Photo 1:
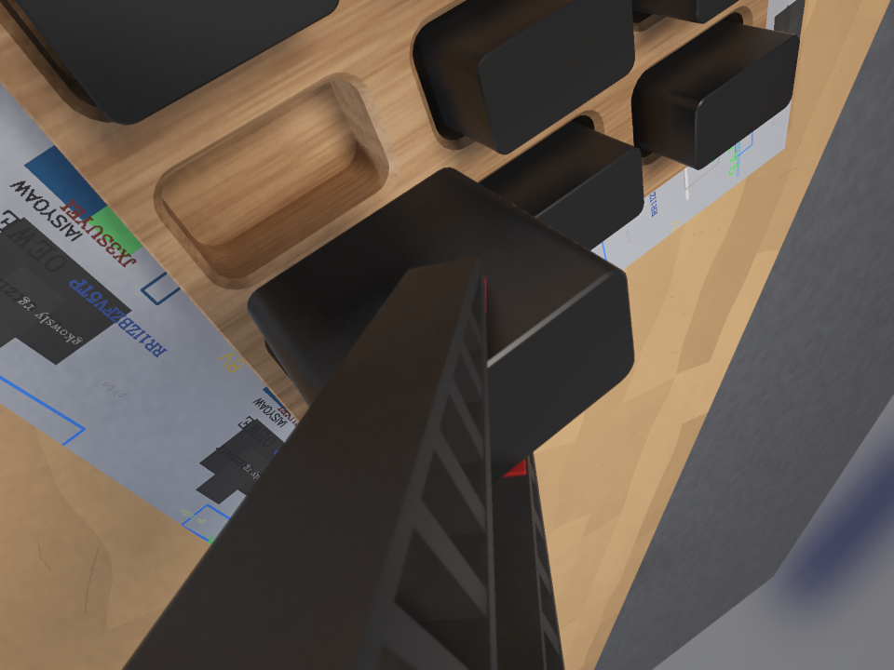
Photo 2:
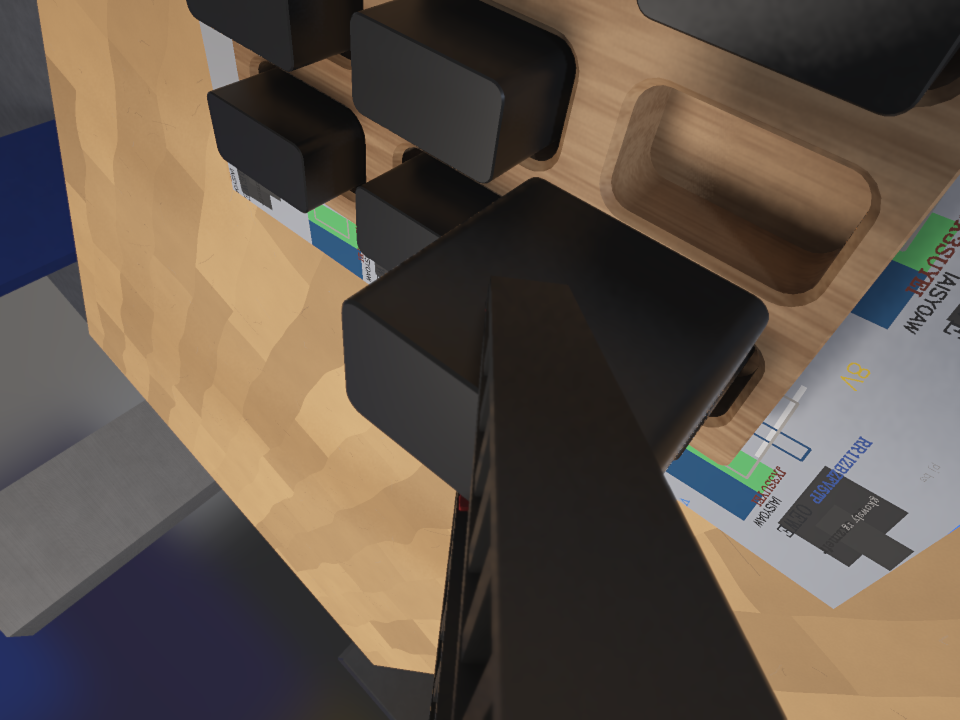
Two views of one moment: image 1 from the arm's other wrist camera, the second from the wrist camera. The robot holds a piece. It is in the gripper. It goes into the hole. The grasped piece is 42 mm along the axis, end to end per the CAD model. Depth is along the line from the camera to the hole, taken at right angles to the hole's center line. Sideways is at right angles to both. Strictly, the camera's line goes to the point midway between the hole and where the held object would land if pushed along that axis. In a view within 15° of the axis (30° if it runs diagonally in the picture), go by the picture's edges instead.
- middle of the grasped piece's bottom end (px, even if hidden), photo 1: (376, 276)
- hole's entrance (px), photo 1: (289, 186)
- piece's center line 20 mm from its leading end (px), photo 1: (432, 331)
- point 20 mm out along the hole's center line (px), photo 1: (323, 219)
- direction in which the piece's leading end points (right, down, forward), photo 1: [-0.54, -0.51, 0.67]
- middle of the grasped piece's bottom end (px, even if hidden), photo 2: (621, 289)
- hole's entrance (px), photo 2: (721, 196)
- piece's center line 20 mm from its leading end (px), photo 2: (555, 353)
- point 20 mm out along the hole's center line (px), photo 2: (678, 238)
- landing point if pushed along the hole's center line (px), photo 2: (725, 188)
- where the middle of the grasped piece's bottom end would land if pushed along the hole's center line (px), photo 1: (292, 193)

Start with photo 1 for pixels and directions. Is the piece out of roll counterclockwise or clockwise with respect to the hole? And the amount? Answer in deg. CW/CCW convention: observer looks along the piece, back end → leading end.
0°

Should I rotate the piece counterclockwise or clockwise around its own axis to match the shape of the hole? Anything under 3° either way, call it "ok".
ok

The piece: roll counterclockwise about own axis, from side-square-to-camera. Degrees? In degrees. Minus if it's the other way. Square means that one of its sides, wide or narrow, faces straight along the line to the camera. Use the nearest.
-14

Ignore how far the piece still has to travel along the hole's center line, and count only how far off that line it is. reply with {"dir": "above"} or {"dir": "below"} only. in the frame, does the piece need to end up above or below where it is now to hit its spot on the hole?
{"dir": "above"}

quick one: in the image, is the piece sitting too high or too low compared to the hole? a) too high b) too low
b

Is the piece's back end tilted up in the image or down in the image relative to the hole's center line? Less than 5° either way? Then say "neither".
neither

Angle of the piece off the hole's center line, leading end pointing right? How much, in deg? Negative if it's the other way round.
0
